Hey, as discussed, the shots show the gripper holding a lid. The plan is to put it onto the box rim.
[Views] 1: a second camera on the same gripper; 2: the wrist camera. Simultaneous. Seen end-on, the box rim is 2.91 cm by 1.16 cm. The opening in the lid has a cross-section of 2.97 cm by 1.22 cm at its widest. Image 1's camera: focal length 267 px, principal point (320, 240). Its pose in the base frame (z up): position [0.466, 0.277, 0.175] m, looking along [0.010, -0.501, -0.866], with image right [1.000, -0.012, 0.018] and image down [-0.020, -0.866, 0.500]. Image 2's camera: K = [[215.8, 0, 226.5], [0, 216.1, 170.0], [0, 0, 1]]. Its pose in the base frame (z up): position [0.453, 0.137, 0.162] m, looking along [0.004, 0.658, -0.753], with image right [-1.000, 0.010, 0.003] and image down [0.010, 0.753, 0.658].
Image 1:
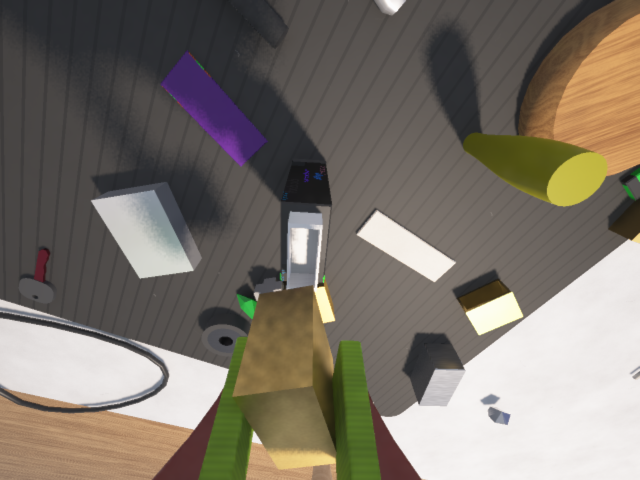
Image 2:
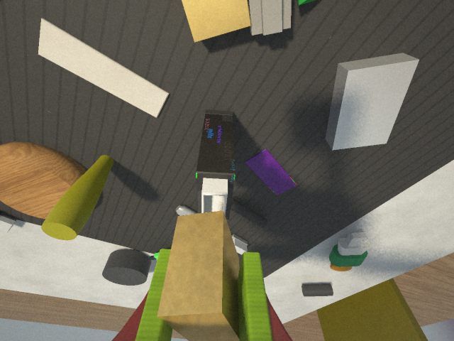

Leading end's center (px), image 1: (299, 328)
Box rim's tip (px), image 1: (303, 260)
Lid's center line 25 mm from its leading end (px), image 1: (294, 413)
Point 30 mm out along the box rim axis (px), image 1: (299, 324)
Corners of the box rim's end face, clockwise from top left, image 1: (287, 223), (322, 225), (316, 291), (286, 290)
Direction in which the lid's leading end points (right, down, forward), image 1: [-0.02, -0.50, 0.86]
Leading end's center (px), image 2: (212, 239)
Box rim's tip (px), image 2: (213, 213)
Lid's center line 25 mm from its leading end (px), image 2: (207, 314)
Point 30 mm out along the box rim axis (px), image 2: (210, 275)
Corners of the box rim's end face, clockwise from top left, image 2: (201, 192), (227, 193), (223, 230), (201, 229)
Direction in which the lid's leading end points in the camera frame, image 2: [0.00, -0.66, 0.75]
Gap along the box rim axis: 21.3 mm
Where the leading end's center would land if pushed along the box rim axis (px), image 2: (214, 197)
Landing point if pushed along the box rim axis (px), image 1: (302, 284)
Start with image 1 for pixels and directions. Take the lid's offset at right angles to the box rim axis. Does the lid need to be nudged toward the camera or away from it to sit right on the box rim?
Toward it
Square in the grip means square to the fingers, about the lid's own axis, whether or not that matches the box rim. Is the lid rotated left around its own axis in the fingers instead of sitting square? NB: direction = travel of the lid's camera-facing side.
Yes
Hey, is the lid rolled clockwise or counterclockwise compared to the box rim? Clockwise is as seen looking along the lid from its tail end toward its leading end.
Counterclockwise
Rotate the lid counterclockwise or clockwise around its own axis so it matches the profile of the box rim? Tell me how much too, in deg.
Clockwise, 15 deg
